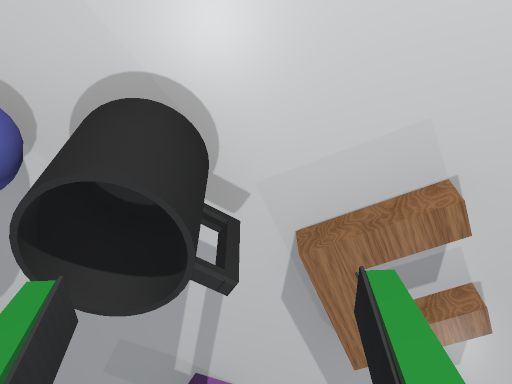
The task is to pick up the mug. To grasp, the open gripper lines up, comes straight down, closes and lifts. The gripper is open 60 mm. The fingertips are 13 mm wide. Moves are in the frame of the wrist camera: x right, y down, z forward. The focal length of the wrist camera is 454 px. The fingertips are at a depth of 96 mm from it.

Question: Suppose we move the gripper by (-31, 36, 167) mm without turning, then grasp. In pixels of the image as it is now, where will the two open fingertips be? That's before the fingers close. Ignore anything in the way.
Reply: (135, 293) and (239, 290)

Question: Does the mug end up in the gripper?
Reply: No.

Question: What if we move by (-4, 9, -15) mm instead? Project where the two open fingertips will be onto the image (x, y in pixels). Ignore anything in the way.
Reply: (15, 369) and (355, 358)
